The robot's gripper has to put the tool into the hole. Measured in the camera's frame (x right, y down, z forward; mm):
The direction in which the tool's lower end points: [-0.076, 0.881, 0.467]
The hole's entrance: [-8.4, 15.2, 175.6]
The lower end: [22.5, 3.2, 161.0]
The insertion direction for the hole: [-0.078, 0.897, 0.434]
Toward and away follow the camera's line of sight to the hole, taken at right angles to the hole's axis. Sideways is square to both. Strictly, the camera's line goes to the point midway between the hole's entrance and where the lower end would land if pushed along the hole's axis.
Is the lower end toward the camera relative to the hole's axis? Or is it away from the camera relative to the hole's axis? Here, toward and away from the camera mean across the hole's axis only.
toward

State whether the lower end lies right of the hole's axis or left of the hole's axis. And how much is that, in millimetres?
right, 30.0 mm

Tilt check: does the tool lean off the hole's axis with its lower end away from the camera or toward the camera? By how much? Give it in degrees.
away, 2°
